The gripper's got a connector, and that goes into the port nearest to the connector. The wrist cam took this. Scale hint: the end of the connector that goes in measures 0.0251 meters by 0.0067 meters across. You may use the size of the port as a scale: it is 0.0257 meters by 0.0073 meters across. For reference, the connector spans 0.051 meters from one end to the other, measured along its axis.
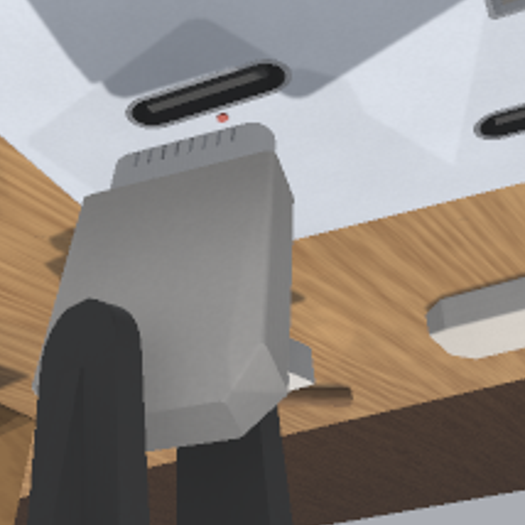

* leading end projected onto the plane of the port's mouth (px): [189, 86]
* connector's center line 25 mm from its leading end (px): [175, 271]
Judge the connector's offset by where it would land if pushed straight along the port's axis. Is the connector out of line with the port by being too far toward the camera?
Yes
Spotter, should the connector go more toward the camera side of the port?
No
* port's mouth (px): [207, 95]
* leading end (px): [193, 155]
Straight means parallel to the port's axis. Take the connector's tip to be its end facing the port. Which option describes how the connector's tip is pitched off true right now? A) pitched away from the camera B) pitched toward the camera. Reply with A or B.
A
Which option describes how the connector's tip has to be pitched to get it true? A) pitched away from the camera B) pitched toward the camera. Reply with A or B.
B
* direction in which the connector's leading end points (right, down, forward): [0.10, -0.69, 0.72]
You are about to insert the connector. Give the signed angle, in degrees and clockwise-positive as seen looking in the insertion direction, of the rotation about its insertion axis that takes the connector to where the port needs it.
-2.5°
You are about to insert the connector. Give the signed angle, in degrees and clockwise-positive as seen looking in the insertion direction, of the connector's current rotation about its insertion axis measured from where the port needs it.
+2.5°
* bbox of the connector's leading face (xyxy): [115, 121, 275, 186]
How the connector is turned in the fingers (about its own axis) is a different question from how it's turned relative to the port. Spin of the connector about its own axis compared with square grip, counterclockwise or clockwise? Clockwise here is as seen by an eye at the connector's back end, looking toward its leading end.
clockwise
